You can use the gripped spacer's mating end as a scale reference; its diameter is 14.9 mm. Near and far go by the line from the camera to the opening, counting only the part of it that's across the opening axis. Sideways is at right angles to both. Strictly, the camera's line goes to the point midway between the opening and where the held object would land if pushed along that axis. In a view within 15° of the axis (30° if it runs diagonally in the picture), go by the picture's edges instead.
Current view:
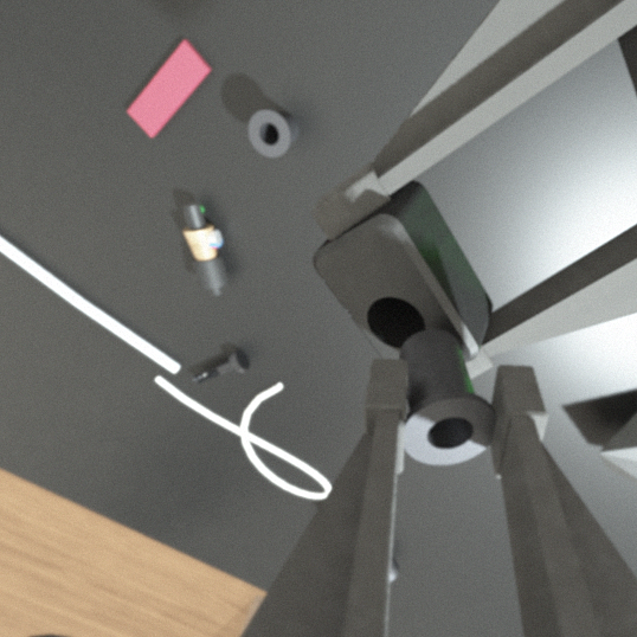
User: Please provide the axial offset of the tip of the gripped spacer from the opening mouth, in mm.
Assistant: 3.7 mm
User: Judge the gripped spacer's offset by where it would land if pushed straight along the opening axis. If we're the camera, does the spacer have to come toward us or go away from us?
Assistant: toward us
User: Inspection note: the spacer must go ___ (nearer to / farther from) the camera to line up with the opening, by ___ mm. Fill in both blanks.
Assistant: Nearer to, 0.7 mm
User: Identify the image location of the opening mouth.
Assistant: [395, 323]
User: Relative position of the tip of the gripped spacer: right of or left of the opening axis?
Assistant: right
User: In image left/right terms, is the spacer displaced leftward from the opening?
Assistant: No
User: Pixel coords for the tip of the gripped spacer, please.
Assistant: [429, 354]
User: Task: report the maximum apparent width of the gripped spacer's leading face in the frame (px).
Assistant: 62 px
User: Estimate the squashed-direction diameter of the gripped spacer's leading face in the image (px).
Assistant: 47 px
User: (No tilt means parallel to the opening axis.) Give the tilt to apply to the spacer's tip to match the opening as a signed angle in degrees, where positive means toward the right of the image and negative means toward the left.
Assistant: +23°
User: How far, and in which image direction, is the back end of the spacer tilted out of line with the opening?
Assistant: 23° to the right
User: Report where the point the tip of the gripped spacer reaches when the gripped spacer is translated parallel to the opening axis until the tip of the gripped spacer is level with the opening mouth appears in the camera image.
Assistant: [433, 345]
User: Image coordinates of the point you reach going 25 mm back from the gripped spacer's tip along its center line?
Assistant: [449, 430]
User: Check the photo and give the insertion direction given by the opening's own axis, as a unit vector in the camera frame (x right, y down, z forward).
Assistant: [0.29, -0.66, 0.69]
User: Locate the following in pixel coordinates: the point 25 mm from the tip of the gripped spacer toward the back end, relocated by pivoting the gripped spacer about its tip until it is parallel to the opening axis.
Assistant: [397, 426]
